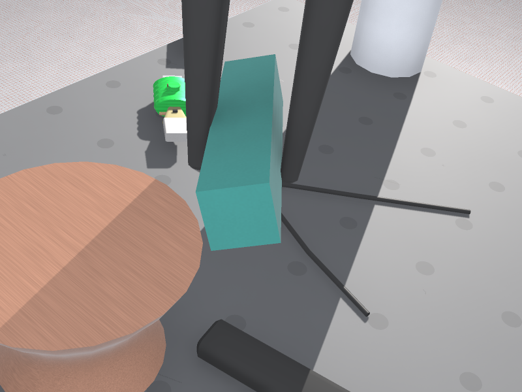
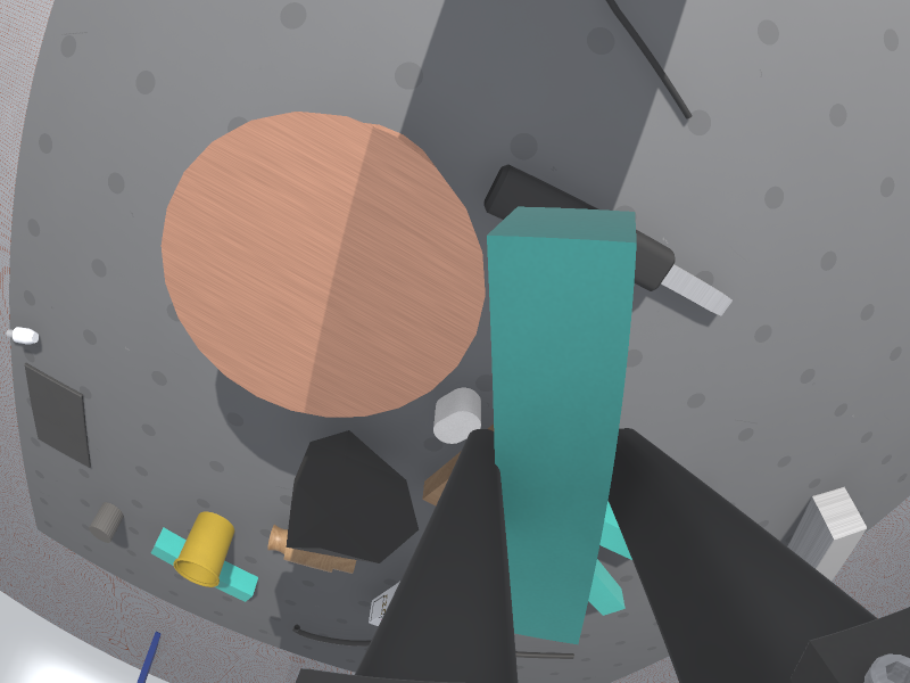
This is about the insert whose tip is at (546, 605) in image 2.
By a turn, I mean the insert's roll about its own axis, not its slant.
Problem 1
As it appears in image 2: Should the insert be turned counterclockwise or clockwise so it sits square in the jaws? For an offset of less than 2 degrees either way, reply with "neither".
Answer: Counterclockwise

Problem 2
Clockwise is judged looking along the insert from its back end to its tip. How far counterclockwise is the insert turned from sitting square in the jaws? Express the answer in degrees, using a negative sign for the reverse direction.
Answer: -16.3
